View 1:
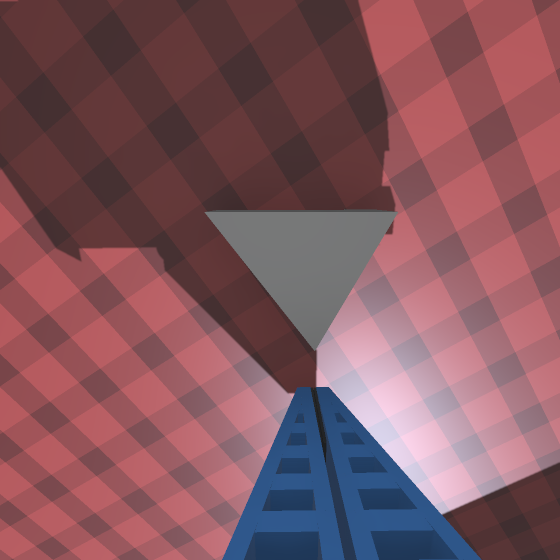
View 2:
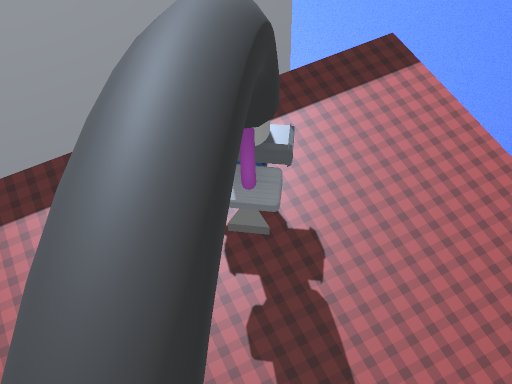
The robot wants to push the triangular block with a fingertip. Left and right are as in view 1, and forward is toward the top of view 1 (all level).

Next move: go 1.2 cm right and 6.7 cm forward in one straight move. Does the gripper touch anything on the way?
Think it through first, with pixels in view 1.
Path of the gripper's tip: (312, 406) to (366, 191)
Height above the table: 0.7 cm to 0.7 cm
After 1.8 cm, a finger hits the triangular block at (314, 349).
Answer: Yes.
